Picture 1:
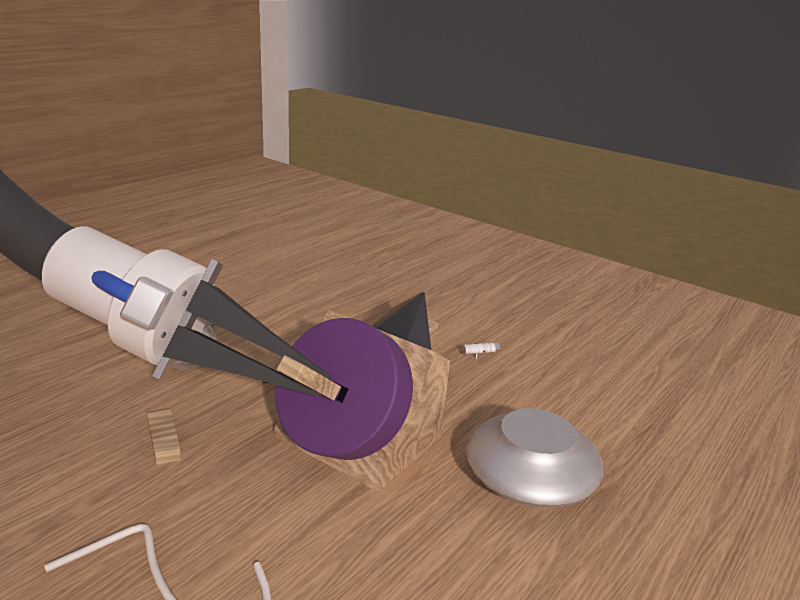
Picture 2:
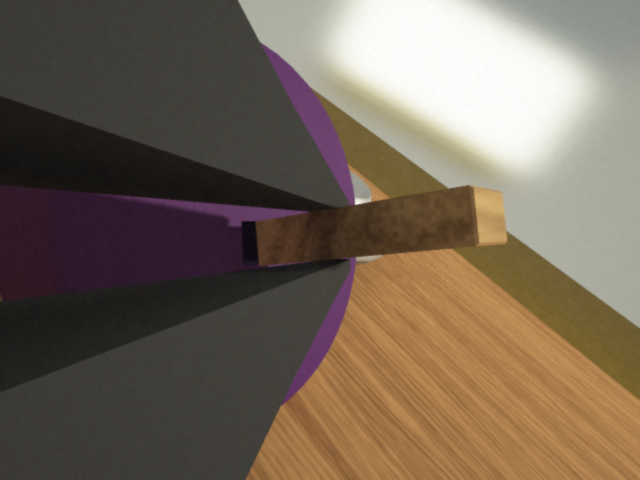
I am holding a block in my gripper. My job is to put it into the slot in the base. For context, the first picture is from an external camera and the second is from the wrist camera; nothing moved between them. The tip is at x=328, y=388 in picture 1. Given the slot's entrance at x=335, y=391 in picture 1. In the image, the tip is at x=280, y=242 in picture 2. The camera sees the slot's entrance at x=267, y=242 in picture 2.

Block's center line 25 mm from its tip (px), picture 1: x=312, y=379
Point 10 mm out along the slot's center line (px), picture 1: x=329, y=389
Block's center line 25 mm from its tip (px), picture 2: x=357, y=233
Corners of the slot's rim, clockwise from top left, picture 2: x=241, y=221, x=289, y=219, x=290, y=260, x=243, y=266
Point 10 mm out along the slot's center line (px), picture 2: x=294, y=241
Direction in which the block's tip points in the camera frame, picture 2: [-0.79, 0.10, 0.60]
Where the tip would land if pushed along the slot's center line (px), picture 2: x=261, y=243
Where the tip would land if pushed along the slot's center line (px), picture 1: x=333, y=390

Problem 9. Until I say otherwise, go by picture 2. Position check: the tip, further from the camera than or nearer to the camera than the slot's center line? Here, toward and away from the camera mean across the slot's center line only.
Nearer

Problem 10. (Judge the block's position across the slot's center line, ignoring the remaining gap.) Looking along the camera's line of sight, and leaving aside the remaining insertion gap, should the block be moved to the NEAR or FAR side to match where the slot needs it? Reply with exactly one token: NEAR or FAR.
FAR

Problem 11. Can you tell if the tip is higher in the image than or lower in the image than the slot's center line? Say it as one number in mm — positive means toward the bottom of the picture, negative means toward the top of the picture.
0

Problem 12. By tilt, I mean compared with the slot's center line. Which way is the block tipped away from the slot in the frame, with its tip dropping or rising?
dropping

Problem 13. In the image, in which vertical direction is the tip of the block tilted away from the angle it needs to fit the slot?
Down
